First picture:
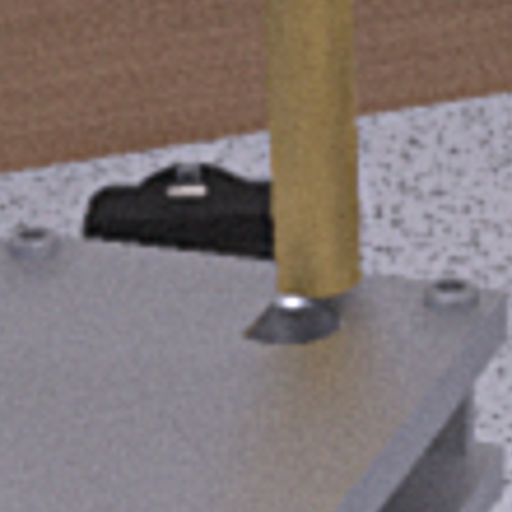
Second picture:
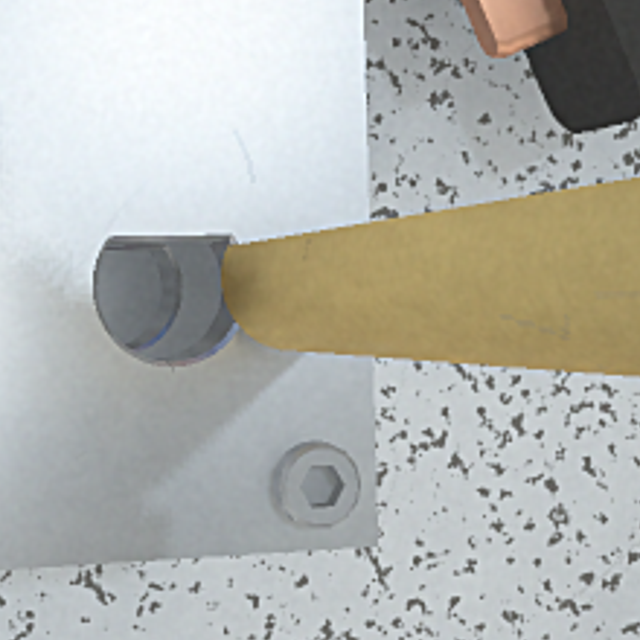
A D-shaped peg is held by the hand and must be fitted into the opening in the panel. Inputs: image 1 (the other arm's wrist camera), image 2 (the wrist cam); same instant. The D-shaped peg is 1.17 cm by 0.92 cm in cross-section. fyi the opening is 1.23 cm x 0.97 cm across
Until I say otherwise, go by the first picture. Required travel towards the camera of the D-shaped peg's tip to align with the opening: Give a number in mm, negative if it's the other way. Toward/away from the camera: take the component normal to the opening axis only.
8.8
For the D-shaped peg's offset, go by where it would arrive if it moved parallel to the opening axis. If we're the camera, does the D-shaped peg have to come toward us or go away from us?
toward us
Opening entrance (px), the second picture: (172, 285)
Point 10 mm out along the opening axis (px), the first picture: (285, 243)
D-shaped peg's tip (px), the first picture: (313, 278)
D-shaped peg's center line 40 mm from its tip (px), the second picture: (544, 257)
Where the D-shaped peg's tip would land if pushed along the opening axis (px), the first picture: (314, 292)
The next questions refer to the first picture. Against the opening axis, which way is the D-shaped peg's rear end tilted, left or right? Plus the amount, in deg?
Left, 1 degree
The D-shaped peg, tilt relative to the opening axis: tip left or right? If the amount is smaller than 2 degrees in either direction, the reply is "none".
none
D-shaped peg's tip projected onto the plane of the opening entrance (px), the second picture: (283, 277)
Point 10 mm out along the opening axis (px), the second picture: (207, 284)
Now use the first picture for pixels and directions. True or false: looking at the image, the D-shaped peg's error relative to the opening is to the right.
True
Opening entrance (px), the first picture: (288, 322)
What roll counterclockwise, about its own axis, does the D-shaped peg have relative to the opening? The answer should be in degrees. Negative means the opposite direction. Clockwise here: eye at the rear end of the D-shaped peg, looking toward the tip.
8
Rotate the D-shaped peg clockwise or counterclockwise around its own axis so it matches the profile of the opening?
Clockwise
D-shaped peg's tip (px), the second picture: (291, 277)
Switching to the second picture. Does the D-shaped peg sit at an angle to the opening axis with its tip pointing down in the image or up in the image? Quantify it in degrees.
Down, 1 degree
